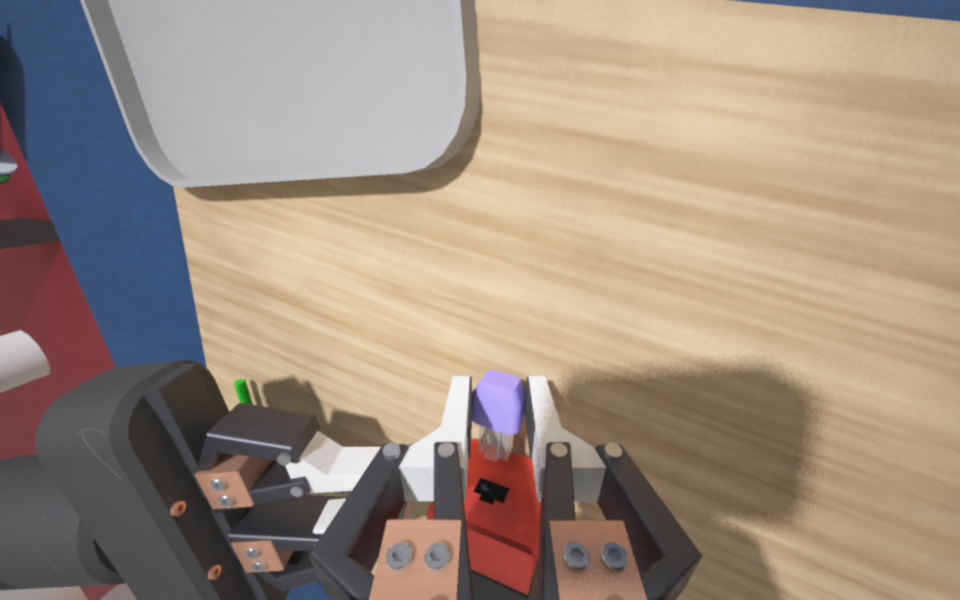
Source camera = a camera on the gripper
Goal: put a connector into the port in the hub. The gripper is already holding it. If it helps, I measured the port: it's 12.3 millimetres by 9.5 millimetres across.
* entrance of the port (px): [491, 490]
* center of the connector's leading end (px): [495, 450]
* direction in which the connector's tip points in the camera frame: [-0.06, 0.92, 0.40]
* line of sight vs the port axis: 40°

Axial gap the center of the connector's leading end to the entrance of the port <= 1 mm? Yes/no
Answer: no
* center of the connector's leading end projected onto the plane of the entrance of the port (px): [493, 471]

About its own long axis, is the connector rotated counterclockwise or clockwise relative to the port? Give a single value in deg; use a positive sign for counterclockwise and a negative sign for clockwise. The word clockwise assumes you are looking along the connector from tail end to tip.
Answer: 0

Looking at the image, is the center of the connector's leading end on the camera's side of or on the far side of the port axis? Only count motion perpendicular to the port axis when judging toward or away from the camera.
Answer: far side

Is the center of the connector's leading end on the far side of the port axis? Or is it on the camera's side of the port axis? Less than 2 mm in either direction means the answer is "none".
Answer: far side
